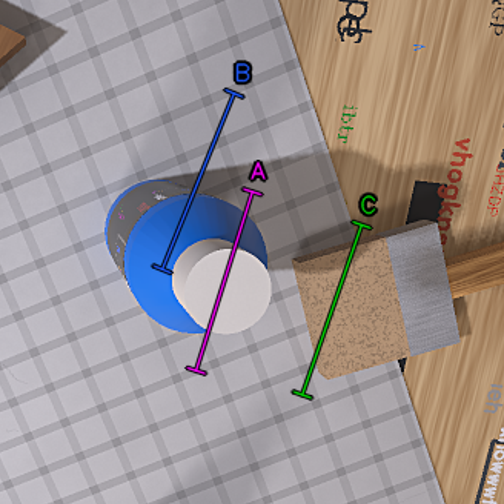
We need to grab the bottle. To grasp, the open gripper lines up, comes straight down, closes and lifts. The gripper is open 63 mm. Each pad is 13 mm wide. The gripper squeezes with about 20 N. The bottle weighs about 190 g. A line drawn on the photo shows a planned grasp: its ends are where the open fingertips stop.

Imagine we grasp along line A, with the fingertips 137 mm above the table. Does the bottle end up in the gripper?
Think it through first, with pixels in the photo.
Open fingertips: (196, 370) and (252, 191)
Way in: clear.
The fingers overlap it by 10 mm from their tips.
Width at the pads: 27 mm
Once gripped, the pads press on it head-on.
Weight: about 190 g
Center of mass: (177, 249), 2 mm horizontally from the middle of where it's gripped
The pads can hold that.
Answer: Yes
